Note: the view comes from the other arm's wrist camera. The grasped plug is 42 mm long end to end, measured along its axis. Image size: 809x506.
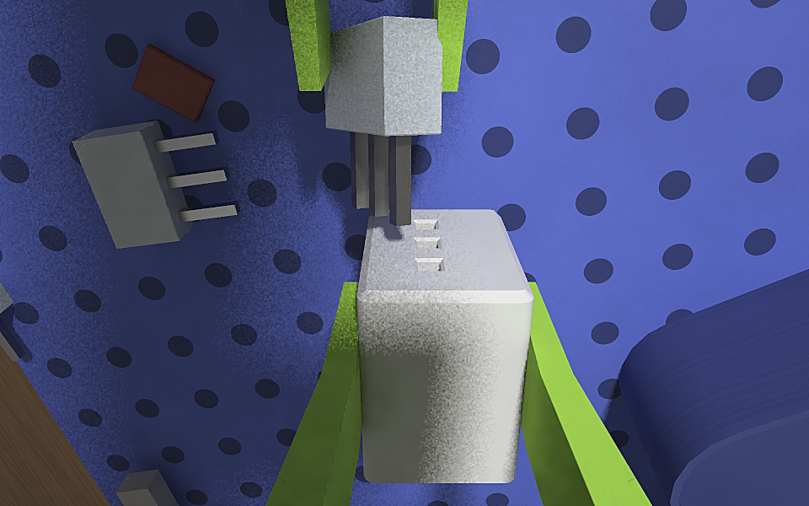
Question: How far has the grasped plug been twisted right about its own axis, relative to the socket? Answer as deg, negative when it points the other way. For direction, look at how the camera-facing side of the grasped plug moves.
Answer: 26
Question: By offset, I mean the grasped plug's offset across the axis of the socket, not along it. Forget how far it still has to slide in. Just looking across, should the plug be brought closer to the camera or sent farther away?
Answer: closer
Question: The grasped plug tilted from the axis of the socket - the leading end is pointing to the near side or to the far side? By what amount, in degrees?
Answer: near side, 10°
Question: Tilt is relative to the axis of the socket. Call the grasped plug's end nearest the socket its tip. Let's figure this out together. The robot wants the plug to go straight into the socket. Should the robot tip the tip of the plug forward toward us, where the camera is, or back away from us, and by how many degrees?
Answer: Back away from us, 10 degrees.
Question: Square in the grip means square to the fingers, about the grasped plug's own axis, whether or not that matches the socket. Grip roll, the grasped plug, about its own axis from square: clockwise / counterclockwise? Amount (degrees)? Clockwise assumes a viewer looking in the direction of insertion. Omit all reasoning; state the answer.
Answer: counterclockwise, 26°
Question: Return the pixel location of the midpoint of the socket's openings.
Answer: [427, 242]
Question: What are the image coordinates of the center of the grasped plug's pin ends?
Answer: [379, 214]
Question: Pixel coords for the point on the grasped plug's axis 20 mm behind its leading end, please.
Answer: [377, 130]
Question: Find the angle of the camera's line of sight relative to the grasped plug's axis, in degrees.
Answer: 79°
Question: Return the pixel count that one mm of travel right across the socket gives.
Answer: 4.2
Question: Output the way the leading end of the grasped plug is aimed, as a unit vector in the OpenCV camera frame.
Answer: [0.00, 0.97, 0.25]
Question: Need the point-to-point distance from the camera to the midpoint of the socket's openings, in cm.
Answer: 14.1 cm
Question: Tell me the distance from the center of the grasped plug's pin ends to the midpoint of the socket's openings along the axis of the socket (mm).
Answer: 6 mm
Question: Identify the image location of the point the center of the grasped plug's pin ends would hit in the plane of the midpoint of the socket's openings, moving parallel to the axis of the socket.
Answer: [379, 237]
